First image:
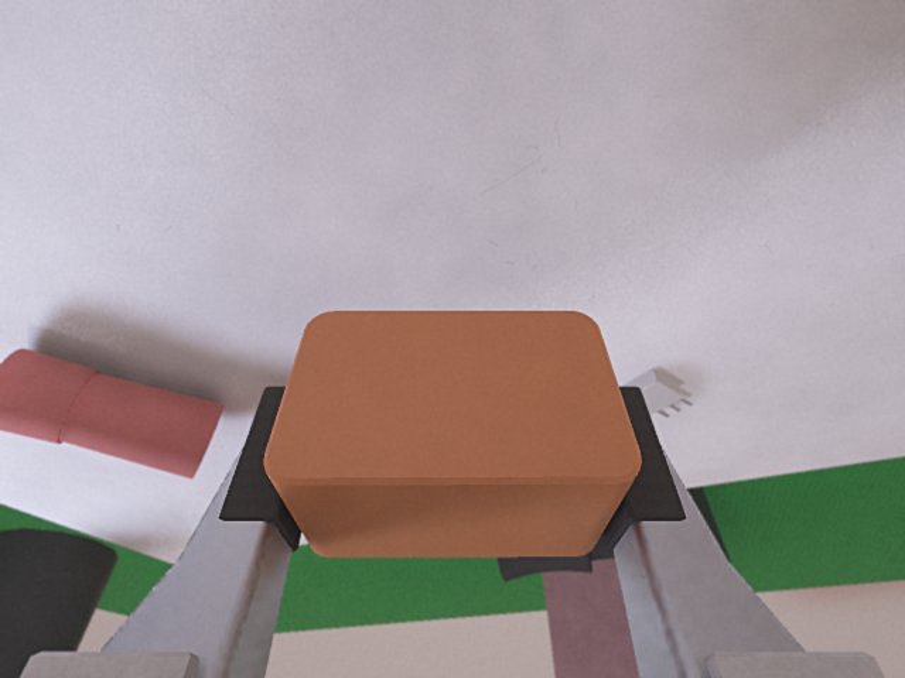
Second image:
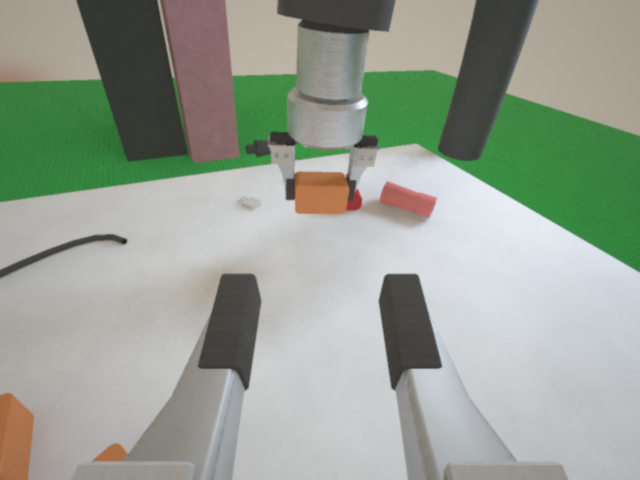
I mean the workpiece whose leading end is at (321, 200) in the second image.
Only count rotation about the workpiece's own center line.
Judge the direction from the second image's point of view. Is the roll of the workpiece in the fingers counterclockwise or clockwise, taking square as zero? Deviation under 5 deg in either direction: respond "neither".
neither

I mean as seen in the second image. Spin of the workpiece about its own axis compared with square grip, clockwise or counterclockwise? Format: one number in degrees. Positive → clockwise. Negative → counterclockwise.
-0.2
